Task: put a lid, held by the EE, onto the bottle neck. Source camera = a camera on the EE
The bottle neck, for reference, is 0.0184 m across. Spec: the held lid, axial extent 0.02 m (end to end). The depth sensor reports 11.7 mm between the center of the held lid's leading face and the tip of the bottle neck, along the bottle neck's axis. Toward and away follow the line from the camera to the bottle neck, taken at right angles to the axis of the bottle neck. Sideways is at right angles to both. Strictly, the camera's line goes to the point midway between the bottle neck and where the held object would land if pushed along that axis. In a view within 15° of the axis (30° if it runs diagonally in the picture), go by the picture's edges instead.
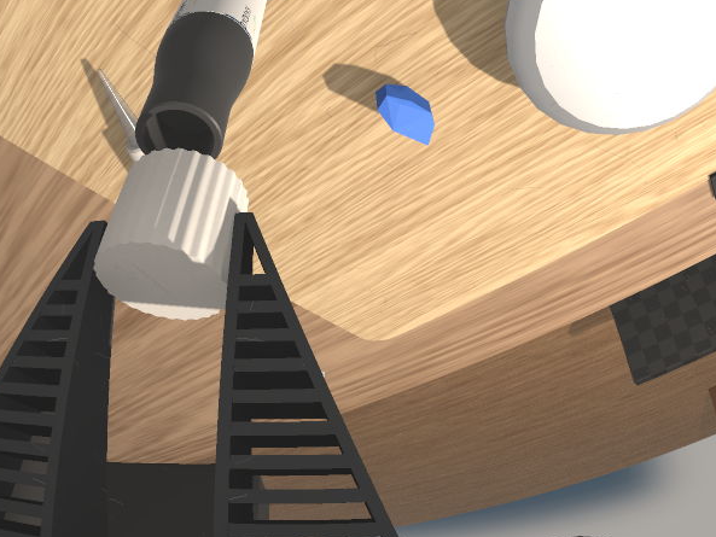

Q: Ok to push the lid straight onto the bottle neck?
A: No. Tilt the lid's tail end 3° to the right and 4° toward the viewer, pivoting on its leading end. Shift the lid 5 mm to the left and 2 mm toward the viewer. Then push it straight on.
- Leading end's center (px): [186, 194]
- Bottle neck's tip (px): [178, 139]
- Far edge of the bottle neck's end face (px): [170, 170]
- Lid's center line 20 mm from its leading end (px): [161, 282]
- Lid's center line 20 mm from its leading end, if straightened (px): [168, 279]
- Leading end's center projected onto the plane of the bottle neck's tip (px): [197, 153]
